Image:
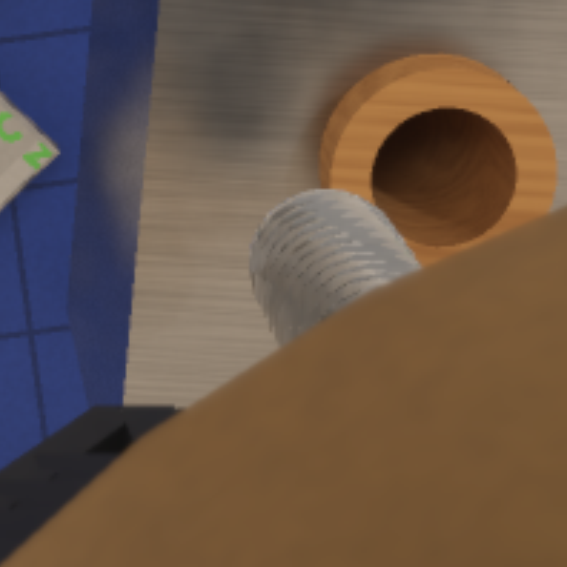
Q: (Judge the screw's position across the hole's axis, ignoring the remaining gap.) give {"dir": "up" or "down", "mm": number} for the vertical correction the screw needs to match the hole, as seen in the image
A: {"dir": "up", "mm": 1.4}
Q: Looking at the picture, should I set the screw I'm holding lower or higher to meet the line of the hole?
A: higher
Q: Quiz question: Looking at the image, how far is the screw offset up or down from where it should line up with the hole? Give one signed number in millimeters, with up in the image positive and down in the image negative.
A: -1.4 mm
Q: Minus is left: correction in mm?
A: 13.5 mm
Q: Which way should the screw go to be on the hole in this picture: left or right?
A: right
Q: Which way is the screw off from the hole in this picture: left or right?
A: left
